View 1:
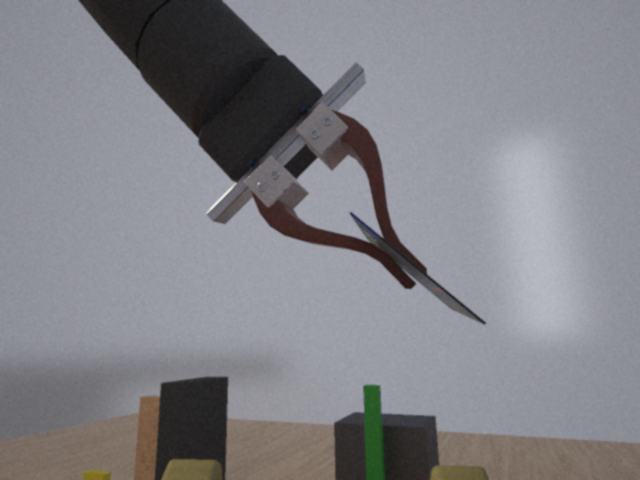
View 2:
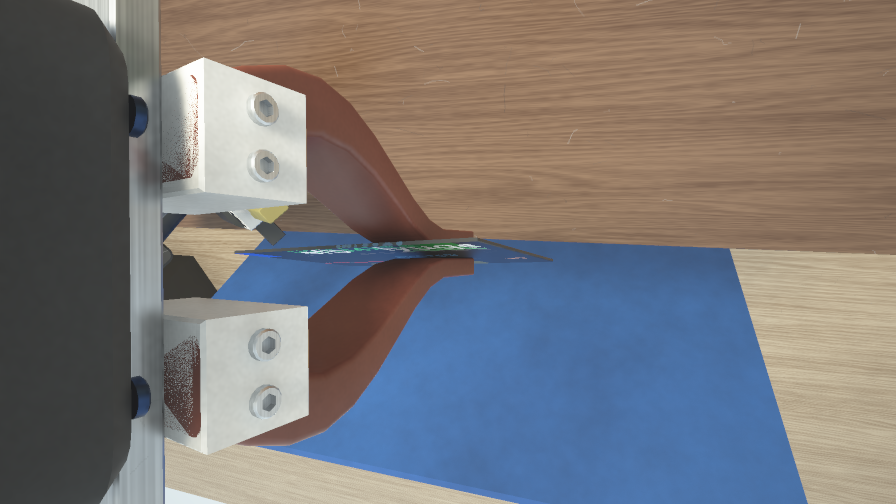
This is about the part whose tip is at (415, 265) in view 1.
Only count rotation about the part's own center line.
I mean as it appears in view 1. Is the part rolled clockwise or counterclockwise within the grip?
counterclockwise

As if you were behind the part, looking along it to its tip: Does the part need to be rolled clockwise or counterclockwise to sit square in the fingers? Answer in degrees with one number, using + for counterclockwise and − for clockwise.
6

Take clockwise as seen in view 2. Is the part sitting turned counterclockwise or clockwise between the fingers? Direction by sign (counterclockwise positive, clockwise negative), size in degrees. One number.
-6
